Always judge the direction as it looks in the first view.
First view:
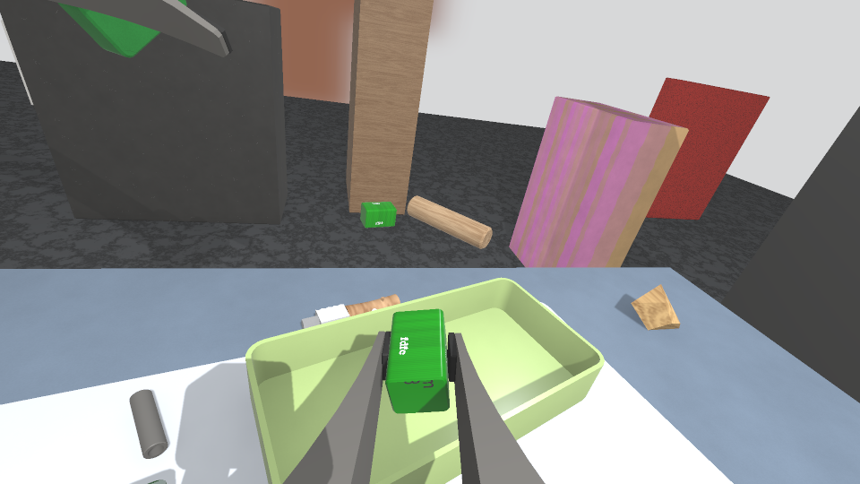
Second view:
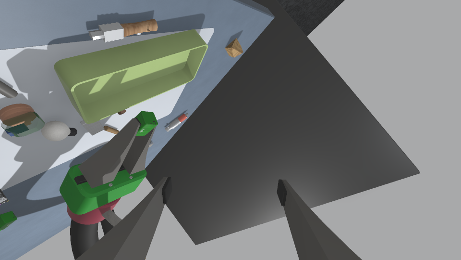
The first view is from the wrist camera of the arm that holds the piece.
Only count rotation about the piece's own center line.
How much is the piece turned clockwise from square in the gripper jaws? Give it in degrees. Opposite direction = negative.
-8
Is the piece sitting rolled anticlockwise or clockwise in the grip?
Anticlockwise
